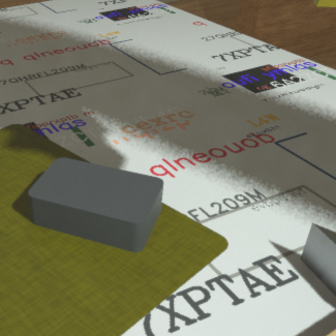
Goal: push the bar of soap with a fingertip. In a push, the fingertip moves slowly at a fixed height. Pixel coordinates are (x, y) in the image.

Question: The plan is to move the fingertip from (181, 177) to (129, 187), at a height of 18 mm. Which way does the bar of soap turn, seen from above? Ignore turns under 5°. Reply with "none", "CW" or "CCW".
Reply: CW
